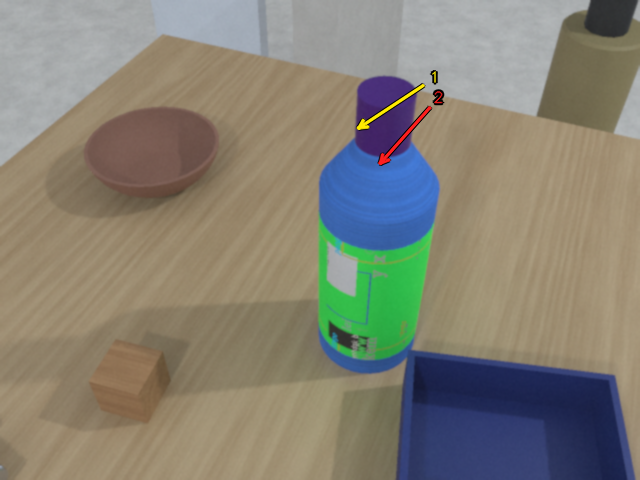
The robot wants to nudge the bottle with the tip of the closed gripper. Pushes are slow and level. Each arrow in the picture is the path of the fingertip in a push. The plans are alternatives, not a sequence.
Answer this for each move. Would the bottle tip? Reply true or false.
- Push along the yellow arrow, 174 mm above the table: true
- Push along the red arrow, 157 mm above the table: true
